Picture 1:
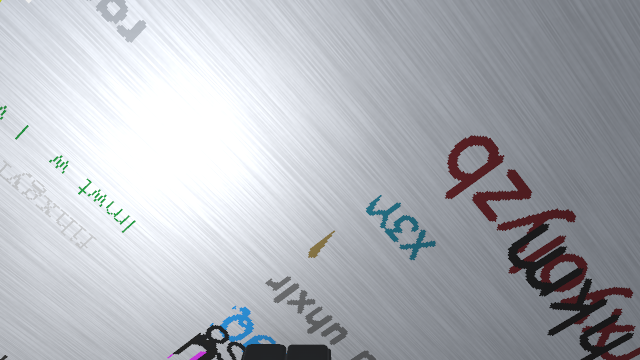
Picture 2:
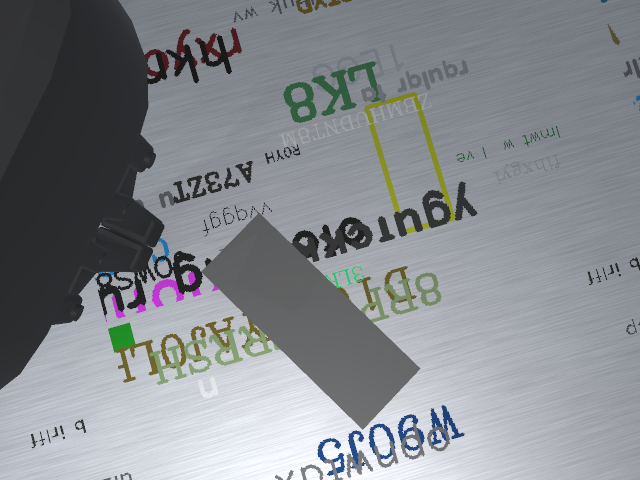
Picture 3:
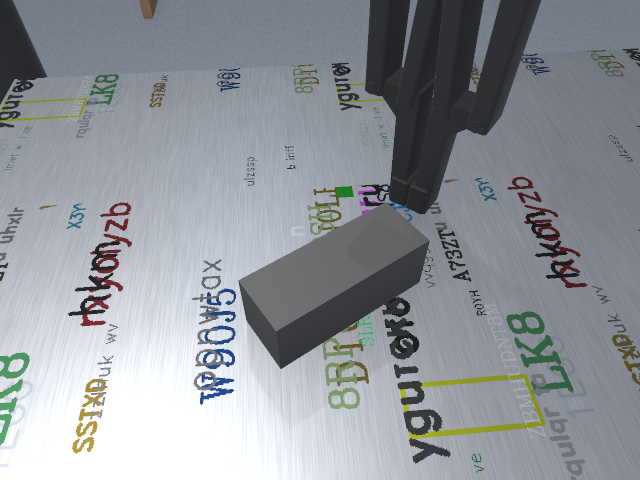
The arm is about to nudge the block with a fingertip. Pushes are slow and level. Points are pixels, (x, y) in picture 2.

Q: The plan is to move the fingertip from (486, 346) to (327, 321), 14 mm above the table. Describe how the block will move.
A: It slides, and turns clockwise by about 30° (seen from above).
